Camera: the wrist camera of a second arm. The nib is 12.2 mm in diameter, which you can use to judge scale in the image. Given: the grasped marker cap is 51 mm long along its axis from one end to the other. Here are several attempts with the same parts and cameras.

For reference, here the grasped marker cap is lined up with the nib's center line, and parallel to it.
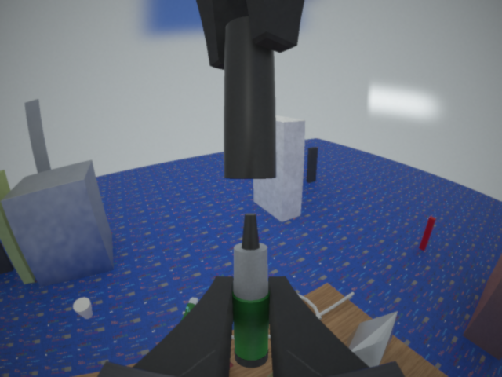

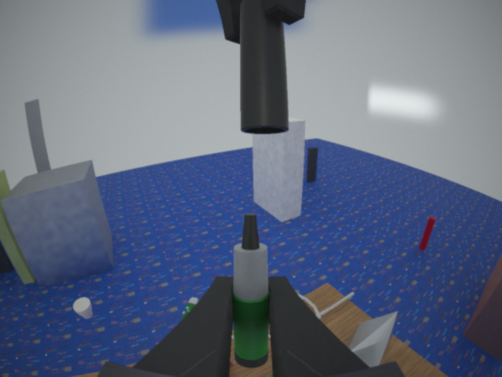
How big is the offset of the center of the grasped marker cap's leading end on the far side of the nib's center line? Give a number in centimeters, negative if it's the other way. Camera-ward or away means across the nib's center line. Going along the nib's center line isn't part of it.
0.6
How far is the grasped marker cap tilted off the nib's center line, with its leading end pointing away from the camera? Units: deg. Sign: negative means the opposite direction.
-1
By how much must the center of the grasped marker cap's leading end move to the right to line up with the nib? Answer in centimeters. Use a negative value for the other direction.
-0.5
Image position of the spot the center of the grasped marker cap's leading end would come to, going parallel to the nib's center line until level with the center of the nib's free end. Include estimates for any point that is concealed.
x=265, y=210
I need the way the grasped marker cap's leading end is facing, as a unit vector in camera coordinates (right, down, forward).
[0.01, 1.00, 0.07]
